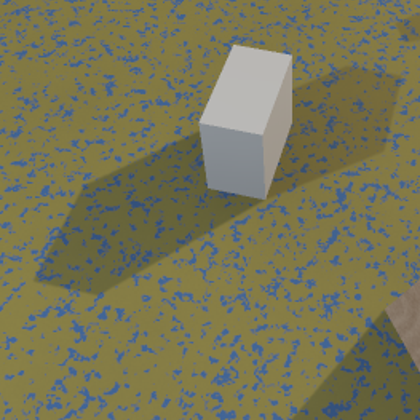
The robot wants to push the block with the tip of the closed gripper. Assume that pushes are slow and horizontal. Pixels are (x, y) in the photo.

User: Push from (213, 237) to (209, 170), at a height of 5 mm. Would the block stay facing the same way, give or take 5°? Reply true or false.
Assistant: false
